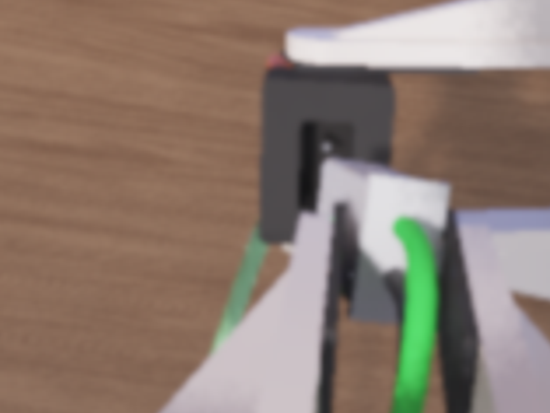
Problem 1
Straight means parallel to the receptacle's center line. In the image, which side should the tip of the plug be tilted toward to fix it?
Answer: Right

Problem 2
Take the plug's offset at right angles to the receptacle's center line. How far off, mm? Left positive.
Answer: -2.8 mm

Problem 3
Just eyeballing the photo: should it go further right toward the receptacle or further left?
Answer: It should go further left.

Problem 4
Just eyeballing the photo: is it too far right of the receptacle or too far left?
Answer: It's too far right.

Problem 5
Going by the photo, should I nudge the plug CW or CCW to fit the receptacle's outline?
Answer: Nudge it 6° CCW.

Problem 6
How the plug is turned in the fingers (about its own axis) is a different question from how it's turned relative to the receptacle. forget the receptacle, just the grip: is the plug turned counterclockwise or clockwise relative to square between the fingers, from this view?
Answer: clockwise

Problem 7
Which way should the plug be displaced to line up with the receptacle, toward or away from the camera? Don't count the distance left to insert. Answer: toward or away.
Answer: away

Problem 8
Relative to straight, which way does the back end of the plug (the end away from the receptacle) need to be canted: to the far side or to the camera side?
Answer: Far side
